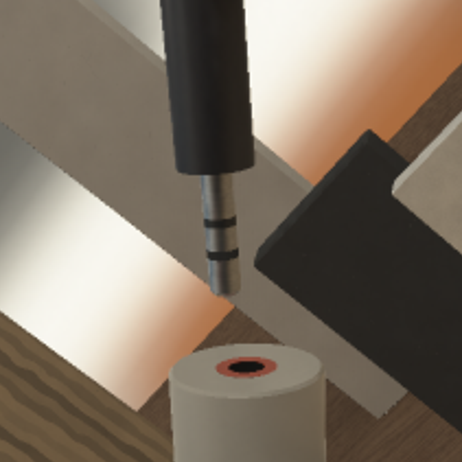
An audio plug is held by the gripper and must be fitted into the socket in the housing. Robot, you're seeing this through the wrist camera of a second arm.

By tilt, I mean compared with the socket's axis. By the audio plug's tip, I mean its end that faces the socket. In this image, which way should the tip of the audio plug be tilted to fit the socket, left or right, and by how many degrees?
Left, 1.9 degrees

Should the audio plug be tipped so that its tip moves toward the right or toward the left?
Its tip should move toward the left.

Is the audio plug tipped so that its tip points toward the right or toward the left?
Its tip points toward the right.

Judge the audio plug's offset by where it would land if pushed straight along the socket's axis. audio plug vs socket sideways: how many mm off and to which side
1.9 mm, left

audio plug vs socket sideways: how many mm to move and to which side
1.9 mm, right

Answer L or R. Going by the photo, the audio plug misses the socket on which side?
L
